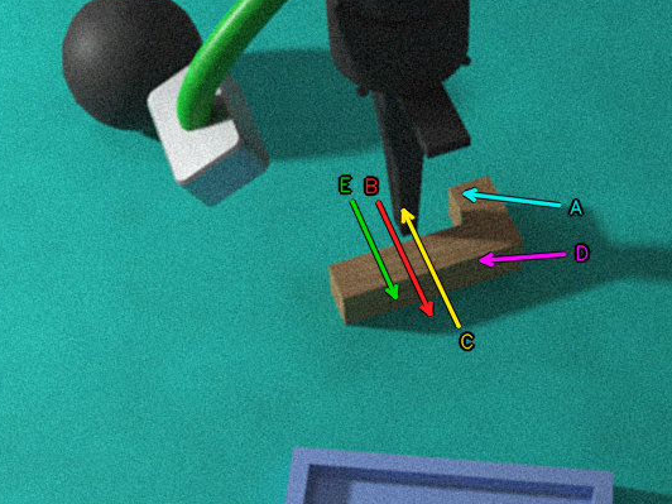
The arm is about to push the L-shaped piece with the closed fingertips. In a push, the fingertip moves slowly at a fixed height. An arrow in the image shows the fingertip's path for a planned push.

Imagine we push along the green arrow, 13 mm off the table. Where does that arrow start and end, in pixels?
From (352, 201) to (395, 297)

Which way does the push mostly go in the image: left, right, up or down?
down

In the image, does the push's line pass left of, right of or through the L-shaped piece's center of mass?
Left of it

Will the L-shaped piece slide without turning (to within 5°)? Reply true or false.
false
